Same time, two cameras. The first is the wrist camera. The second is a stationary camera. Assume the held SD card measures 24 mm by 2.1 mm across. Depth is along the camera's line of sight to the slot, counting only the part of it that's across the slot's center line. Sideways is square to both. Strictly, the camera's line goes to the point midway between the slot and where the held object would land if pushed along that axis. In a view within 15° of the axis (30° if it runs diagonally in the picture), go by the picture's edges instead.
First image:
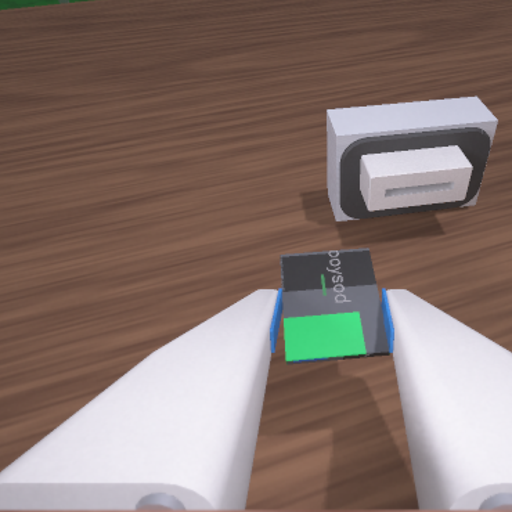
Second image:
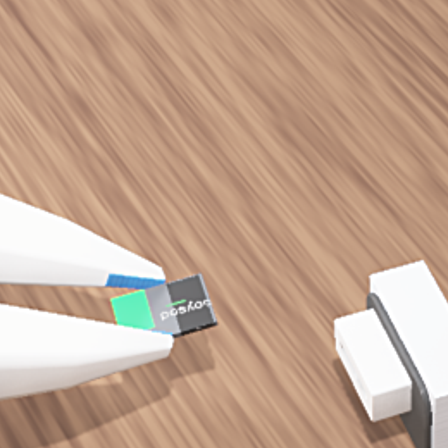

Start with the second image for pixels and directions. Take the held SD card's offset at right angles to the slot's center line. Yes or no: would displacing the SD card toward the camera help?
Yes

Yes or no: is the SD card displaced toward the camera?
No

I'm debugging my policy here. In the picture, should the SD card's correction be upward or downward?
Downward

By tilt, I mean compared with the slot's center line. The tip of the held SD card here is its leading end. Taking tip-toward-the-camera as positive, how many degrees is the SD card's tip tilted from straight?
7 degrees

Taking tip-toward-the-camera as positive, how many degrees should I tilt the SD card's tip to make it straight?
-7 degrees

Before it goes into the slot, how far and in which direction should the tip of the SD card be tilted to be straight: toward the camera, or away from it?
7° away from the camera
